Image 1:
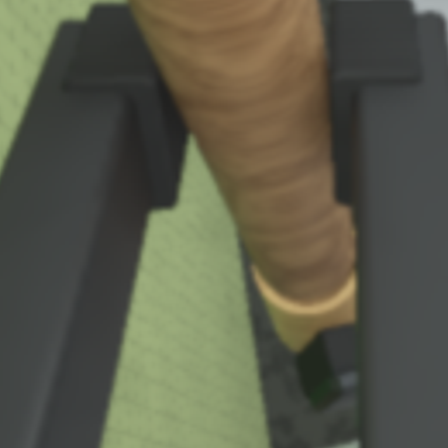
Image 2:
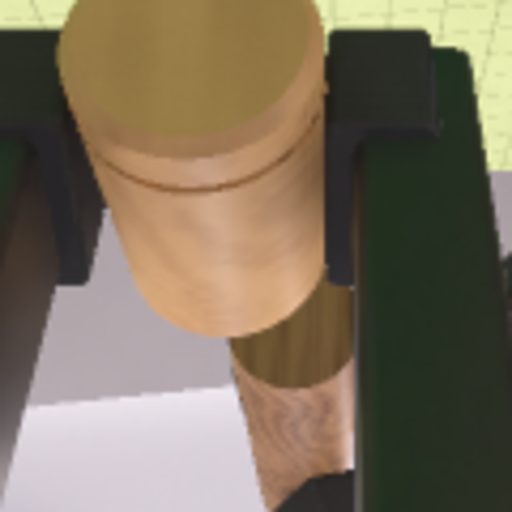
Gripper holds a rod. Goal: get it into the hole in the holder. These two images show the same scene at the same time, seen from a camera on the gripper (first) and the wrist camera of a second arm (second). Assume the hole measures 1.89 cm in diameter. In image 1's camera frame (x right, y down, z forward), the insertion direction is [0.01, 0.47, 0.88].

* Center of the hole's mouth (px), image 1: (308, 259)
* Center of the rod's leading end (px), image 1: (304, 249)
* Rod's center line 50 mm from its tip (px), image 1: (266, 127)
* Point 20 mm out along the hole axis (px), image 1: (301, 225)
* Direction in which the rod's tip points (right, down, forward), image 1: [0.03, 0.47, 0.88]
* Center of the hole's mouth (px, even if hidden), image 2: (227, 242)
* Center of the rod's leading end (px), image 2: (294, 323)
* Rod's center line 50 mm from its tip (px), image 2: (300, 424)
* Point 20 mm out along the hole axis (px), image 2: (240, 310)
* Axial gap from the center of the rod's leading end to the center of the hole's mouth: 27 mm
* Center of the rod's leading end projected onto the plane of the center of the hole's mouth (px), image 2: (287, 236)
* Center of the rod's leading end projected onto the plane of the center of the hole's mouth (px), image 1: (313, 291)

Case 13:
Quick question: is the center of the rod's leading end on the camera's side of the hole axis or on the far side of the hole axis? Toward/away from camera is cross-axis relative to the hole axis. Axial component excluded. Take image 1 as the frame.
Camera's side

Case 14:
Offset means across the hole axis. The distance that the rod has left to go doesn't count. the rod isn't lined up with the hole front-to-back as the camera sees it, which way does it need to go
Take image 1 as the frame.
back, away from the camera

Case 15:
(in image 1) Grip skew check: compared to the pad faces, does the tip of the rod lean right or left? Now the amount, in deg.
Right, 2°

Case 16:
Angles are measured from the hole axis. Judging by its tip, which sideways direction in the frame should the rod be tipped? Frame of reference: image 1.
Left

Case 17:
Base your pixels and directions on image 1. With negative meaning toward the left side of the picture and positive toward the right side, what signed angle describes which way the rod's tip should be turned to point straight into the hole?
-2°
